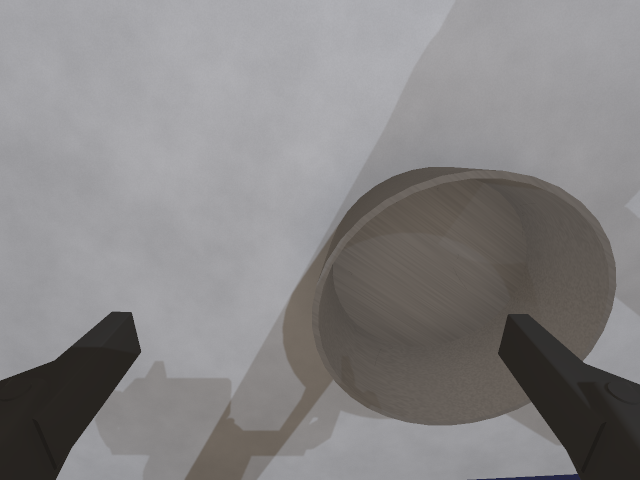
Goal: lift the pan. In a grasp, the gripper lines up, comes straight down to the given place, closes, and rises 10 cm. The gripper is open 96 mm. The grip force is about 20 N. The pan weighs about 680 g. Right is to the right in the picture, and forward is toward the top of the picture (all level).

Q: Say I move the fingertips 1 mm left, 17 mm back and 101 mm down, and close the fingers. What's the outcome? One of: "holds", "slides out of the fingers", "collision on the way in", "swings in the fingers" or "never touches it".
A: swings in the fingers
